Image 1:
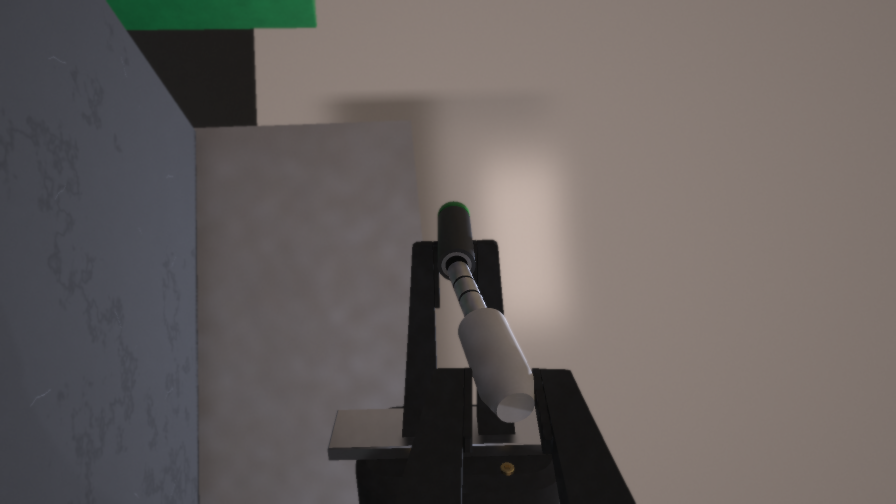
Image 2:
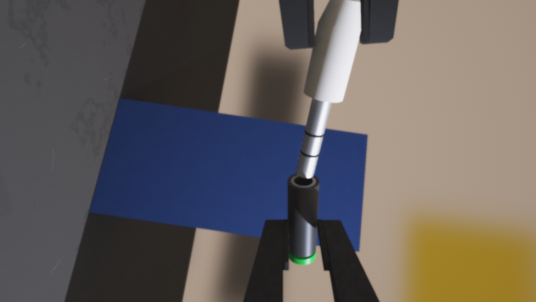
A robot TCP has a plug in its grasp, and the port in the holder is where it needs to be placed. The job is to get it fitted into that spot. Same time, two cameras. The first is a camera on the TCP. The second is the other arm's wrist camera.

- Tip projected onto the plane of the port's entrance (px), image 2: (303, 180)
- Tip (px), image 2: (304, 175)
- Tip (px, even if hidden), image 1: (457, 269)
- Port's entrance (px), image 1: (456, 265)
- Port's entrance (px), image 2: (303, 180)
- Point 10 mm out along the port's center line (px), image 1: (457, 282)
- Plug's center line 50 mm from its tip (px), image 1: (504, 382)
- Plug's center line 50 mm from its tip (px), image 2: (338, 29)
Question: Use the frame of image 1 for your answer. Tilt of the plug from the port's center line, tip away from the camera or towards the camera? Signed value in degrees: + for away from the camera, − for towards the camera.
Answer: -1
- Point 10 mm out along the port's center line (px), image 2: (303, 156)
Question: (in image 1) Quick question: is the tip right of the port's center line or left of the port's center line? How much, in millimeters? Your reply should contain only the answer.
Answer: Right, 0.2 mm
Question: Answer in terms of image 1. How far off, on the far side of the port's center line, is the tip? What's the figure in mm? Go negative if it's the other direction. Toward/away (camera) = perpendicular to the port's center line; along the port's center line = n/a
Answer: 0.0
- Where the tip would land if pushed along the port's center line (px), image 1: (457, 265)
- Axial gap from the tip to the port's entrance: 2.3 mm
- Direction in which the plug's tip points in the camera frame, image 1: [-0.19, -0.47, 0.86]
